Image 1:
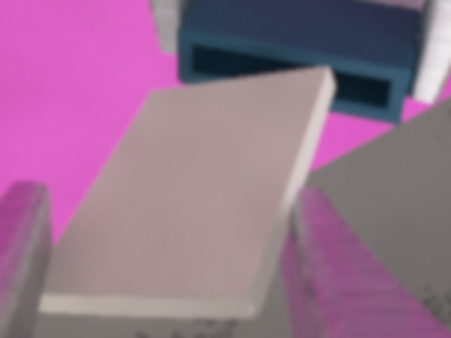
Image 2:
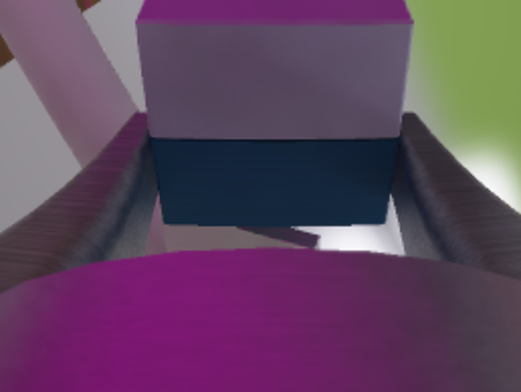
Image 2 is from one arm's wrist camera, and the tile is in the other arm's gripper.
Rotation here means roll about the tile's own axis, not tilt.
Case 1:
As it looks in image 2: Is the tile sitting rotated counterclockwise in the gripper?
no
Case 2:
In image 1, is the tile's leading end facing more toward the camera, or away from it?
away
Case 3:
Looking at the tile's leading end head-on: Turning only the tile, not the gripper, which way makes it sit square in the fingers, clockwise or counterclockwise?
counterclockwise
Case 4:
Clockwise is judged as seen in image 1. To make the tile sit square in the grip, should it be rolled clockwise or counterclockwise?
clockwise
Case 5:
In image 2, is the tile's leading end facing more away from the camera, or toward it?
toward
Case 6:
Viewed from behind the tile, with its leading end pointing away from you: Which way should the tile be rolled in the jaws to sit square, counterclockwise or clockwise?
clockwise
